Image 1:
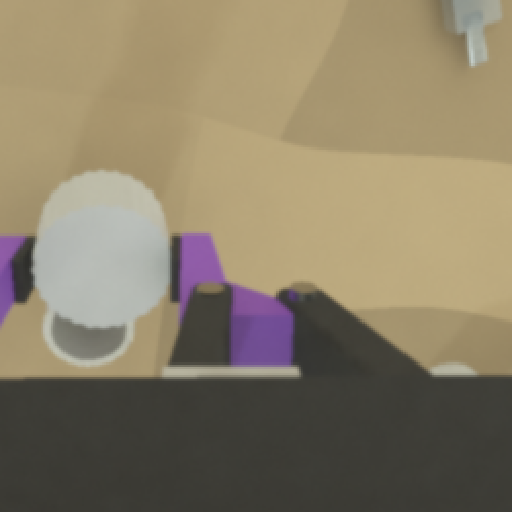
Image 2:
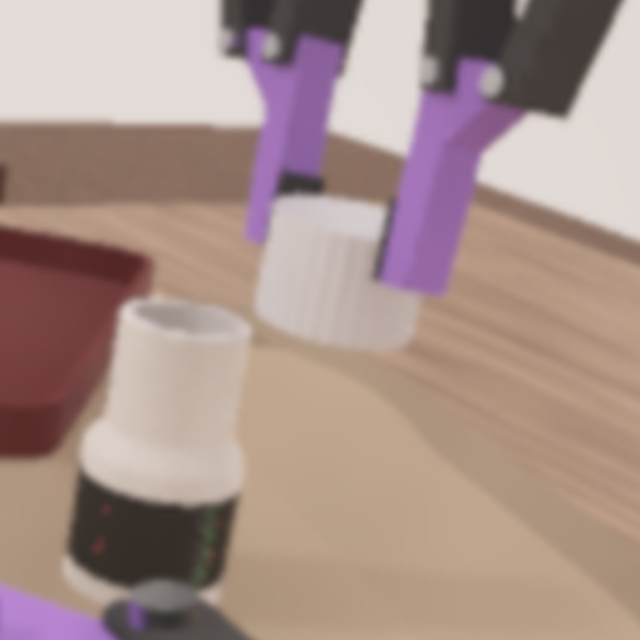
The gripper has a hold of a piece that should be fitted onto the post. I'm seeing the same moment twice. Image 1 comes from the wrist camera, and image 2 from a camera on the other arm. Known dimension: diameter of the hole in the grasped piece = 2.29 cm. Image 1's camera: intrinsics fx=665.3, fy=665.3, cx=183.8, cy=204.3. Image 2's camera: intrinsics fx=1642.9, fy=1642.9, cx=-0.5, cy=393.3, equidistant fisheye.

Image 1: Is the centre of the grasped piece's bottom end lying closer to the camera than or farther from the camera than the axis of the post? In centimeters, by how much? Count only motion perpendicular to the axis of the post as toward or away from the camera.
closer, 2.81 cm

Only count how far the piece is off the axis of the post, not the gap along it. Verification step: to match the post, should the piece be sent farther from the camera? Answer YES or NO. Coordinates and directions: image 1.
YES

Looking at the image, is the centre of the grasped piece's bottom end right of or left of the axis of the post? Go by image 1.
right

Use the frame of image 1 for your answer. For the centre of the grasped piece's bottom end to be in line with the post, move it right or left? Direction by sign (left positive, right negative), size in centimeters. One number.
0.19

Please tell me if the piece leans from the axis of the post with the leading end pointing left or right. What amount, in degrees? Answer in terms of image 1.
left, 1°
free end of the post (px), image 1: (89, 329)
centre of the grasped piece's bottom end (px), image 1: (103, 228)
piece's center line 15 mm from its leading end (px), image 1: (103, 259)
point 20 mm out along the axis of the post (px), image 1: (85, 382)
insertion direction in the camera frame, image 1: [-0.09, -0.40, 0.91]
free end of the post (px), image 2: (186, 318)
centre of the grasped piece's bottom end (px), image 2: (332, 322)
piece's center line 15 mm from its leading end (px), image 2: (349, 241)
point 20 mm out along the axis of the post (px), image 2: (205, 204)
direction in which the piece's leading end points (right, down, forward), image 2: [-0.14, 0.93, 0.35]
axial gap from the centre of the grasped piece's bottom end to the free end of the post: 0.05 cm
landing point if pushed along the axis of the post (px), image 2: (332, 324)
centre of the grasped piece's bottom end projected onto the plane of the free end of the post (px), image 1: (103, 227)

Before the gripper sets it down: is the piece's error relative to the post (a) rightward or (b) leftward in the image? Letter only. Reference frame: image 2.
a

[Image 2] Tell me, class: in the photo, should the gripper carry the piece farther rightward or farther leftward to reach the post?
It should carry it farther leftward.
